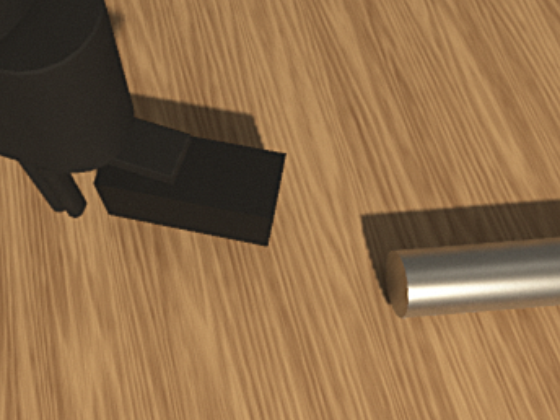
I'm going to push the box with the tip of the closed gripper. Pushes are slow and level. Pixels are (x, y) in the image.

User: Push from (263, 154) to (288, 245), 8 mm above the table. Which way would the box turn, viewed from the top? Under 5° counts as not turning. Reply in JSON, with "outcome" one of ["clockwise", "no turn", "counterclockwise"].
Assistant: {"outcome": "clockwise"}
